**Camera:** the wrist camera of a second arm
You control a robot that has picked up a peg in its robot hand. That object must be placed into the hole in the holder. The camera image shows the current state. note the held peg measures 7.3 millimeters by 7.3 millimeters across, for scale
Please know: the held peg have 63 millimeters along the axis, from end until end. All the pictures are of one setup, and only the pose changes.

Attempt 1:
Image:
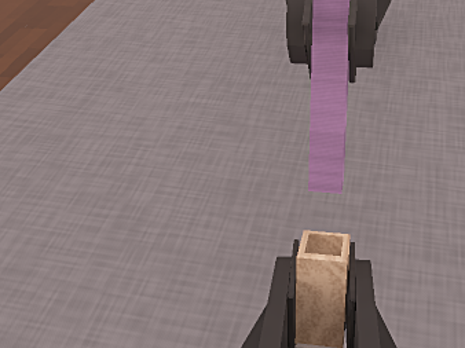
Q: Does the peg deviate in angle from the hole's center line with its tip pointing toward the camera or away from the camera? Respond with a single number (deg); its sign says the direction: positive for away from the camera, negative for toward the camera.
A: 0

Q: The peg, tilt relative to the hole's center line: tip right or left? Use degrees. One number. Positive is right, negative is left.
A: 0

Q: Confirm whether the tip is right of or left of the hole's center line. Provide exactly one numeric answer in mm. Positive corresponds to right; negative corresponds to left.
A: 0.0

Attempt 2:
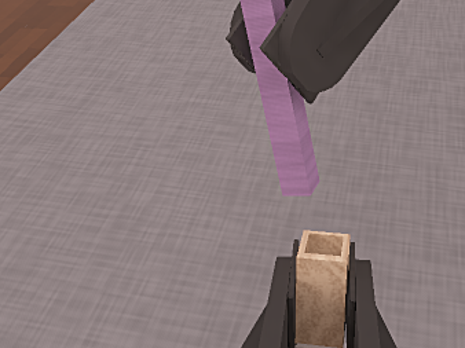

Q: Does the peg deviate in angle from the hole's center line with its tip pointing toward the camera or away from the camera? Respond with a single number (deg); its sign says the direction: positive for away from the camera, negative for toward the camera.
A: -1

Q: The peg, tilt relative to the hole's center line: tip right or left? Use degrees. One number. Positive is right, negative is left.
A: 12

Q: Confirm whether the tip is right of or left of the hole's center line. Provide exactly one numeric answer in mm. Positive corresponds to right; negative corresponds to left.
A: -5.8

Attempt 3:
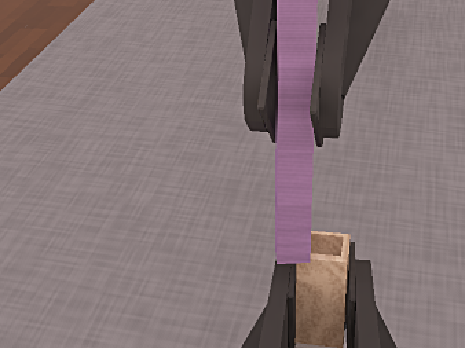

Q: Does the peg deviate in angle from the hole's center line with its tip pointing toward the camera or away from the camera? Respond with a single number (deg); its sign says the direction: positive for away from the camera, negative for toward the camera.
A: 0

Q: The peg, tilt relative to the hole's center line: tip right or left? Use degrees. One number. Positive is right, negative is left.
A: 0

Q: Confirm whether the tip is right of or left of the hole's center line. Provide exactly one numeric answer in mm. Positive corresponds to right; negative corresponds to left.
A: -7.3

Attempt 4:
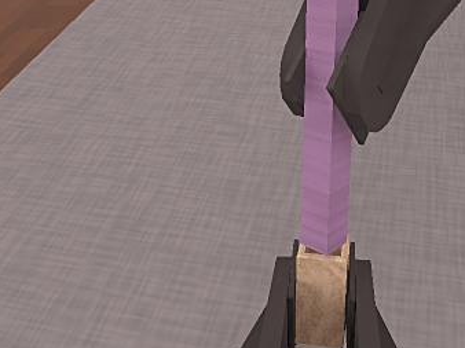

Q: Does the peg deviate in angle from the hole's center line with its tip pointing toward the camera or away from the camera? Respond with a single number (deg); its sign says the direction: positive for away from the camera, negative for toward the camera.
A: -2

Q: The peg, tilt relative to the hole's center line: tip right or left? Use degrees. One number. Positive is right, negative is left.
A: 0

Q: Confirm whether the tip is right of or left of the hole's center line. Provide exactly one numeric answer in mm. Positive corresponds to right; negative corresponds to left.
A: -0.2
